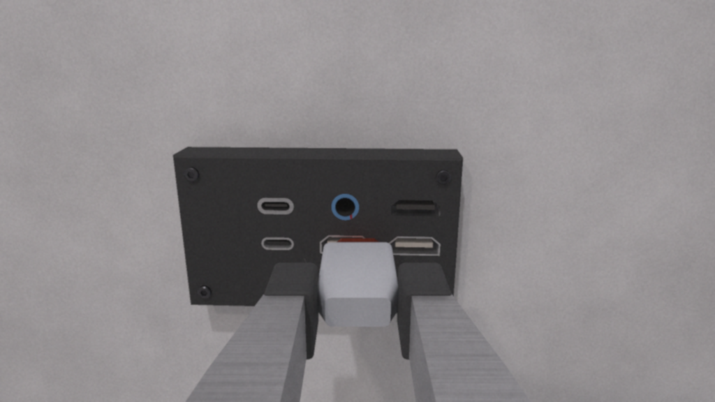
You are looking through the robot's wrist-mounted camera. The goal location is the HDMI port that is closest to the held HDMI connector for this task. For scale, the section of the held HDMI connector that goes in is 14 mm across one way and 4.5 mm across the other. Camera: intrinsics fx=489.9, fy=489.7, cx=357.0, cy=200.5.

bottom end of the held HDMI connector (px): [357, 244]
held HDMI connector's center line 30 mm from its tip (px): [357, 293]
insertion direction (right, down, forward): [0.04, -0.31, 0.95]
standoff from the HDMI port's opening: 0 mm
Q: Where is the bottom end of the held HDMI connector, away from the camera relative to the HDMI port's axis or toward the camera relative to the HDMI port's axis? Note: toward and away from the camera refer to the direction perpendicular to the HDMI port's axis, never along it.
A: toward
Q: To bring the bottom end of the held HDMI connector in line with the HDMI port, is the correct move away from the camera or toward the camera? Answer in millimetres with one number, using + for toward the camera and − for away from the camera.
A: -1
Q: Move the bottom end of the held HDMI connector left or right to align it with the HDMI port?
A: left
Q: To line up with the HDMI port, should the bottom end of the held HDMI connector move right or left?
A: left
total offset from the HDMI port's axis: 4 mm
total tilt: 2°
